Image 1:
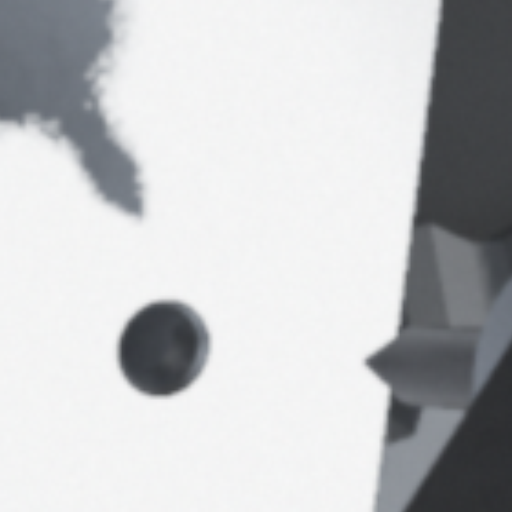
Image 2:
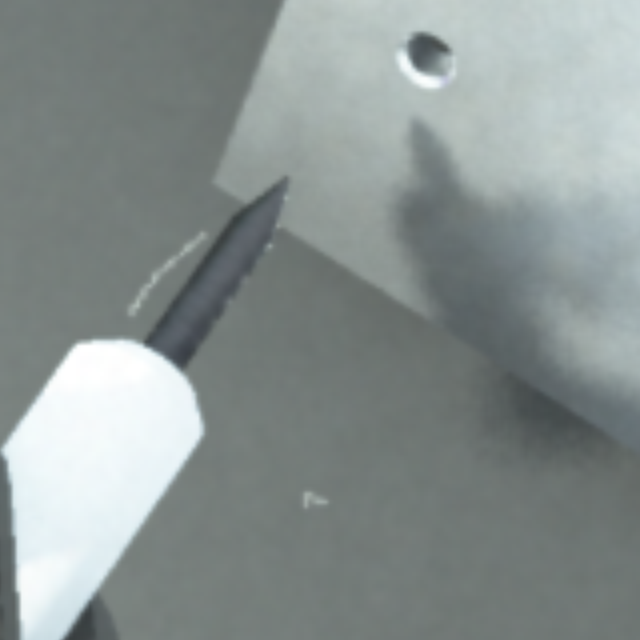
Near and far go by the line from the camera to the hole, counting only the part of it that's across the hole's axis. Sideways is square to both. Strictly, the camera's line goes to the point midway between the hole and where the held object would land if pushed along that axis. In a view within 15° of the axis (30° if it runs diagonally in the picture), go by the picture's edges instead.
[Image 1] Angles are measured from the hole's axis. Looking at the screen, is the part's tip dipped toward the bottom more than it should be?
Yes

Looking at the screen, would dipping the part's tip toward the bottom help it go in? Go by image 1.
No

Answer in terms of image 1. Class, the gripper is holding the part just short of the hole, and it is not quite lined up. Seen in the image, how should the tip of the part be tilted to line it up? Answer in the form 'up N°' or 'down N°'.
up 9°

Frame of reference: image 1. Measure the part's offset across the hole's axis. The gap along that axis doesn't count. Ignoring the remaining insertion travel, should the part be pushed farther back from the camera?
No.

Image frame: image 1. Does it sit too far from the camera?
Yes.

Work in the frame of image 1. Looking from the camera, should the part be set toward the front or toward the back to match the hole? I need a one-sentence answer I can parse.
It should be set toward the front.

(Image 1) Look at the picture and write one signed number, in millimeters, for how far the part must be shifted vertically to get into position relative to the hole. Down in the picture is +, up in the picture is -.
+4 mm

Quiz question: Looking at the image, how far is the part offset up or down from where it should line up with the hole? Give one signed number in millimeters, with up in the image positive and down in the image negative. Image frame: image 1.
+4 mm

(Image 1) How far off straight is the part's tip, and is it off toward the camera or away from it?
5°, away from the camera

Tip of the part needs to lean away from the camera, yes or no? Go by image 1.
No

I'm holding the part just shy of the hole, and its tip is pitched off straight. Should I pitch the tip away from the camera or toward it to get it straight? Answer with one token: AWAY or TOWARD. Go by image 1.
TOWARD
